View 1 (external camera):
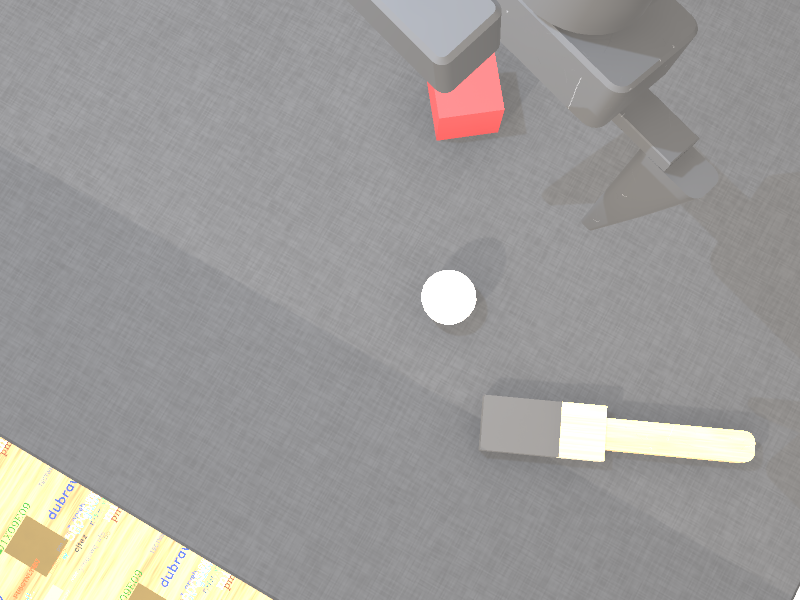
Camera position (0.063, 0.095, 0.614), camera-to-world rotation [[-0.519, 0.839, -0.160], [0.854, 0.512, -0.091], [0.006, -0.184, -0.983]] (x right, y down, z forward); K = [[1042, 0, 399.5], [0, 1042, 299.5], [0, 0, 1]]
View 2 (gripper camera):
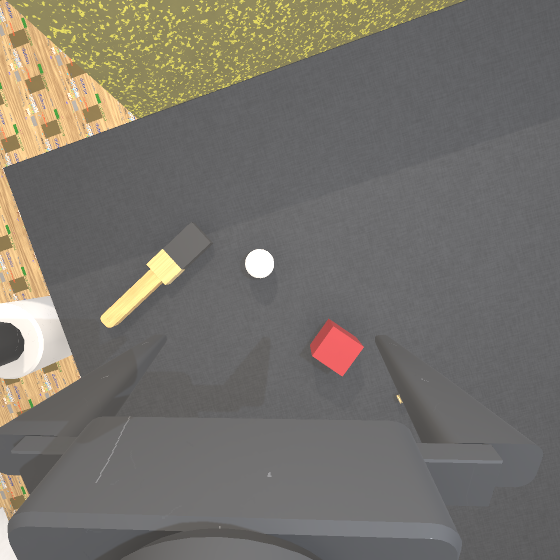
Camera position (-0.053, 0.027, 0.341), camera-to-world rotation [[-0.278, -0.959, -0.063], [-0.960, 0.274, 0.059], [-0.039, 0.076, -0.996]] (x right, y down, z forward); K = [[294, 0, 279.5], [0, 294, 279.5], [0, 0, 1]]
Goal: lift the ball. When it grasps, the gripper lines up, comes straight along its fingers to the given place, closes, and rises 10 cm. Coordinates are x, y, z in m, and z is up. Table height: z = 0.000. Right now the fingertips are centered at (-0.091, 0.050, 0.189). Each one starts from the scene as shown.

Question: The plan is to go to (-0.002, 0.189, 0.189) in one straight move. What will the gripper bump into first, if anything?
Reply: Nothing

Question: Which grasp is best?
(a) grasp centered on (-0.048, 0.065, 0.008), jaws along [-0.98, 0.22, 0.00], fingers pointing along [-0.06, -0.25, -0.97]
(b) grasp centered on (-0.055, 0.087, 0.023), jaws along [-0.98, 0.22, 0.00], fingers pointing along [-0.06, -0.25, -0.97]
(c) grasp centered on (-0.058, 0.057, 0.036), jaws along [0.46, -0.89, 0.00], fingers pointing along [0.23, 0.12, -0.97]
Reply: (a)

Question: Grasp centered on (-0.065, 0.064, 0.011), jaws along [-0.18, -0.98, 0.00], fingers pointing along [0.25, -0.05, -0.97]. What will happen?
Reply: It slips out as the fingers close.
